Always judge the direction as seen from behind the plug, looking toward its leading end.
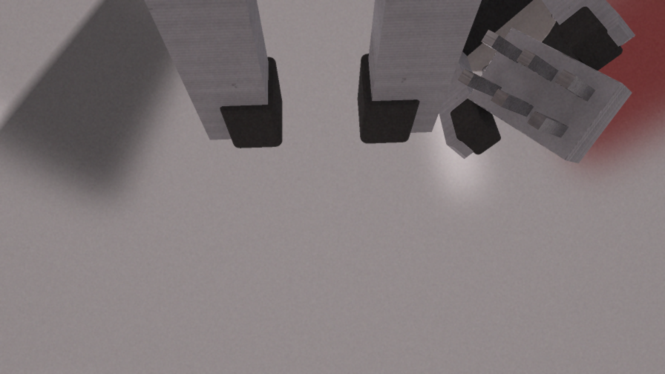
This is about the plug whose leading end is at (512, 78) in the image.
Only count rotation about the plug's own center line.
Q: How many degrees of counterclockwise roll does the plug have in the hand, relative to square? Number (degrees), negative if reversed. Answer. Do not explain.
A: -22
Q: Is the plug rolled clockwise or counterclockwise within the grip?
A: clockwise
